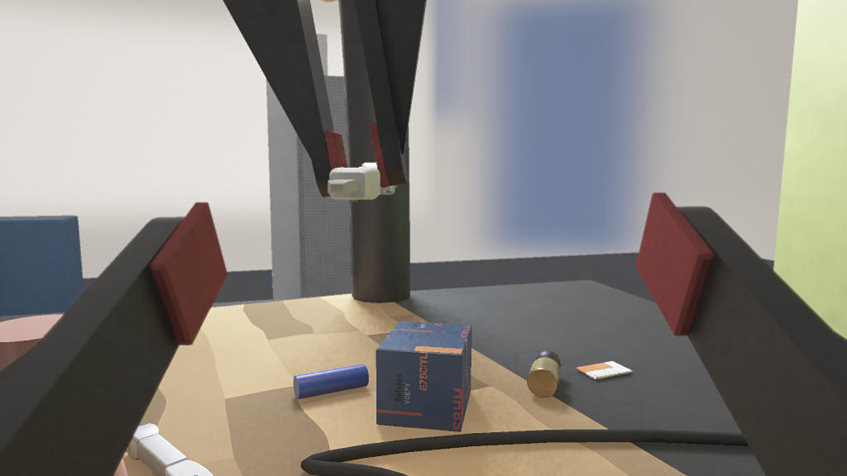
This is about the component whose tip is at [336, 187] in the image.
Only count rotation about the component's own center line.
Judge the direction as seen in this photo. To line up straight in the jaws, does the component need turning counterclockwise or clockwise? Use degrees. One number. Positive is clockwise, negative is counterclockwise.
-10

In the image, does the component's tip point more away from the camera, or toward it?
Toward

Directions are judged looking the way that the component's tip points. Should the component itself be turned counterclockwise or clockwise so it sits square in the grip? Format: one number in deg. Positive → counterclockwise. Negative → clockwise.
-10

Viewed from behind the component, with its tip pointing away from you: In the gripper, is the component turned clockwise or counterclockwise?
Counterclockwise
